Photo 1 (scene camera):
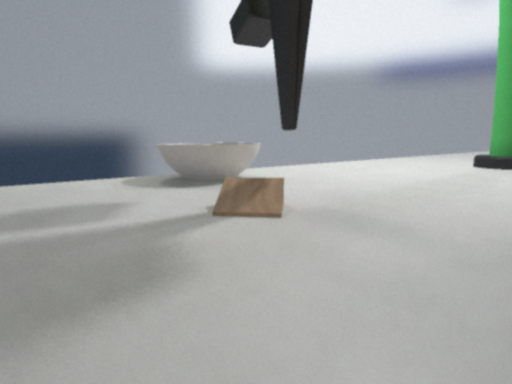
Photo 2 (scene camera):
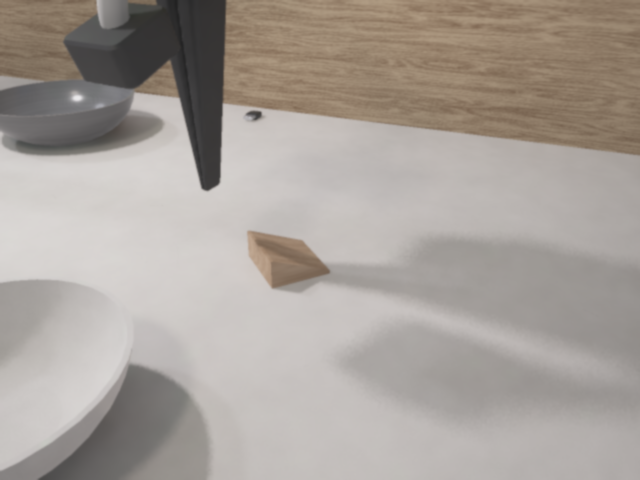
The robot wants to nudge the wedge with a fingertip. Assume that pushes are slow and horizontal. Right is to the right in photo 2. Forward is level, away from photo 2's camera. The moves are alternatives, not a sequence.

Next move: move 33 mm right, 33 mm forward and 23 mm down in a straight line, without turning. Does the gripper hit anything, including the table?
No

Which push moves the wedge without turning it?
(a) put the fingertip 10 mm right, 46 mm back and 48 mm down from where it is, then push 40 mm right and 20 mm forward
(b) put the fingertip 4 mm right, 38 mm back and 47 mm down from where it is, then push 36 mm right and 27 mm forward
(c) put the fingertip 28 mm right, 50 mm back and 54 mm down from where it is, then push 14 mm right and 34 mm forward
(b)

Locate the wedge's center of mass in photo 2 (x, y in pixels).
(280, 257)

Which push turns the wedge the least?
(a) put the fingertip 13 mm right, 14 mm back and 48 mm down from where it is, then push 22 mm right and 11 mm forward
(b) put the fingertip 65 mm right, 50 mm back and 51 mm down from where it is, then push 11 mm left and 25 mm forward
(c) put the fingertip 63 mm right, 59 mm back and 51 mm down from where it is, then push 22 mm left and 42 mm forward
(b)

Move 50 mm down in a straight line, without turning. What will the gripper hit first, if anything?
Nothing

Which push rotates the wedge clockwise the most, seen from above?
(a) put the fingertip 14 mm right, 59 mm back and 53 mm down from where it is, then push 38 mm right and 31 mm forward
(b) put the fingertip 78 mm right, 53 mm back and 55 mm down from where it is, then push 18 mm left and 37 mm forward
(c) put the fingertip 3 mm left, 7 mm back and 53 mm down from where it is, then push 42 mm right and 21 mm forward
(c)
